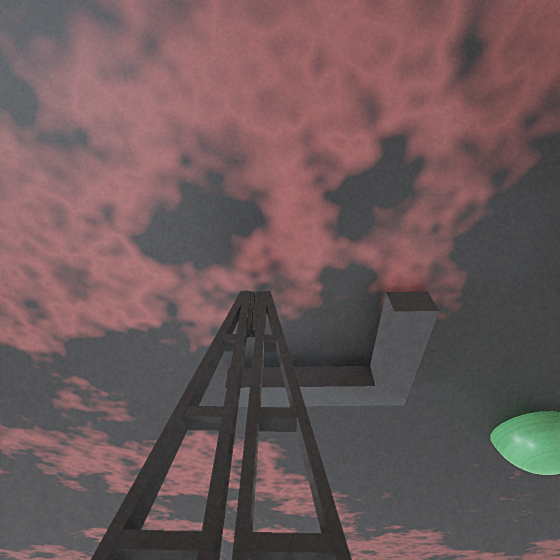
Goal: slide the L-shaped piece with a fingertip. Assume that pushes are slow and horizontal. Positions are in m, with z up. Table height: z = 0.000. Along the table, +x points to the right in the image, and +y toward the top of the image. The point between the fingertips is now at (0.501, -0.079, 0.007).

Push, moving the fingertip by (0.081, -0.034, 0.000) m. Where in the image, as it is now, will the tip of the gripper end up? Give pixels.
(432, 352)

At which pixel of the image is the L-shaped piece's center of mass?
(342, 372)

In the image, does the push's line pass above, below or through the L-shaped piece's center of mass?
Above it

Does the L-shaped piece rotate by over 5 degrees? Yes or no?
Yes

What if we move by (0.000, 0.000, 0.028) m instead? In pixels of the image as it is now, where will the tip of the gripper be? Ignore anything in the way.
(249, 349)

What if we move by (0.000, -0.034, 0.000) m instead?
(259, 350)

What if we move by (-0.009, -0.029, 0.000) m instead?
(239, 343)
